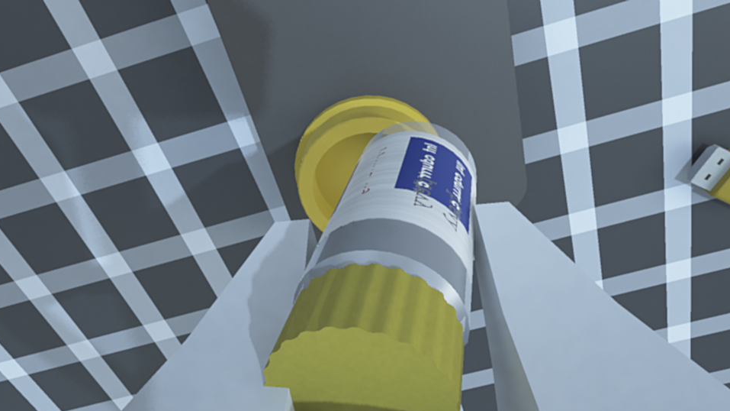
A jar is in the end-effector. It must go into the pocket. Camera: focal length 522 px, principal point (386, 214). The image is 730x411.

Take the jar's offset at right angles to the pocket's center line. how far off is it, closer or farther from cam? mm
closer, 17 mm
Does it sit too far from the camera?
No.
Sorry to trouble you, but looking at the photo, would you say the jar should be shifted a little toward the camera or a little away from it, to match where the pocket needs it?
away
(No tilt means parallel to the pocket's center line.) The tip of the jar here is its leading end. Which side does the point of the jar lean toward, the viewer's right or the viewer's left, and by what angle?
The viewer's right, 12°
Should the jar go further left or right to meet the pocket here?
left
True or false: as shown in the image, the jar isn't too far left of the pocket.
True
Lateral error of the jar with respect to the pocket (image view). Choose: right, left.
Right
